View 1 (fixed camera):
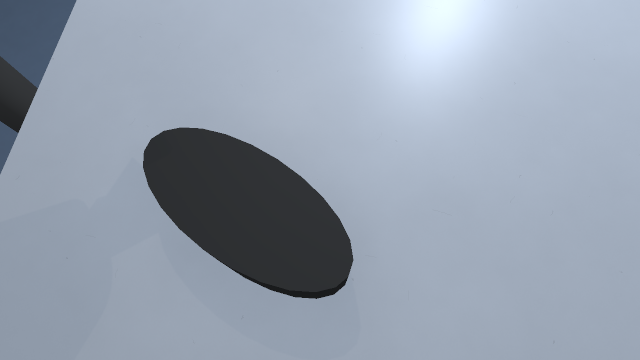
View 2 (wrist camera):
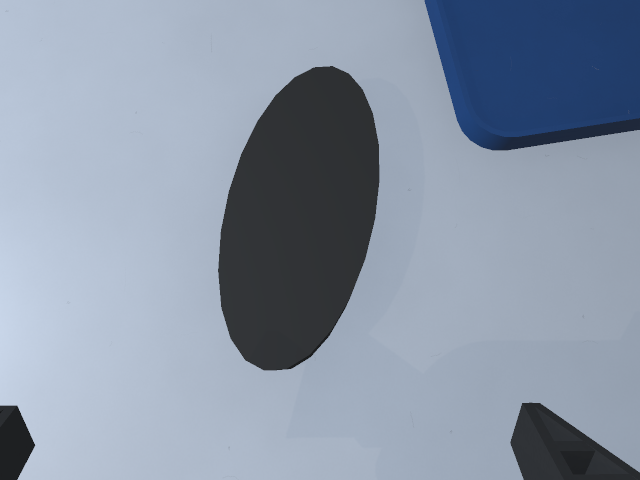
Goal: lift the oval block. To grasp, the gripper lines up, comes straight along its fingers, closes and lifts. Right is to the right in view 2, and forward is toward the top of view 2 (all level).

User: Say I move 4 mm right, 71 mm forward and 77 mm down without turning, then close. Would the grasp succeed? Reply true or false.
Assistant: true
